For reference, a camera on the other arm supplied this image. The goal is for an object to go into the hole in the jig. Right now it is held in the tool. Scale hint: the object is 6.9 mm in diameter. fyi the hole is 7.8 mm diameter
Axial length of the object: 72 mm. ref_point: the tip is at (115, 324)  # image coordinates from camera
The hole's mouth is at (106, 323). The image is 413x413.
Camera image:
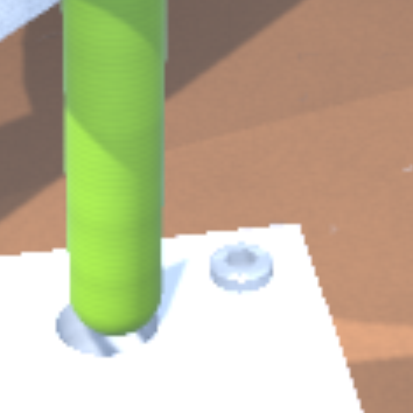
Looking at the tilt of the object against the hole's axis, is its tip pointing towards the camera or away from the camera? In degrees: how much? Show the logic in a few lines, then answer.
If it were straight, the object would be seen about 51° from end-on
It's seen about 49° from end-on
Its tail end leans 51 - 49 = 2° towards the camera, so its tip points away from the camera
So: 2° away
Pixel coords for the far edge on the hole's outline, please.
(105, 291)
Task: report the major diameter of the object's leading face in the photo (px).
43
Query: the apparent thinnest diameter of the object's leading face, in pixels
28
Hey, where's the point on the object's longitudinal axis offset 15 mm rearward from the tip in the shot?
(114, 162)
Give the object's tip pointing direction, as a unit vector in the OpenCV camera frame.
[0.03, 0.78, 0.63]
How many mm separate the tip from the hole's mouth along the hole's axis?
0.2 mm
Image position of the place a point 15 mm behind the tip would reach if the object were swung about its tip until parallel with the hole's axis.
(107, 159)
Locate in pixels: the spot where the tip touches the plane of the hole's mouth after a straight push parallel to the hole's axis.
(115, 326)
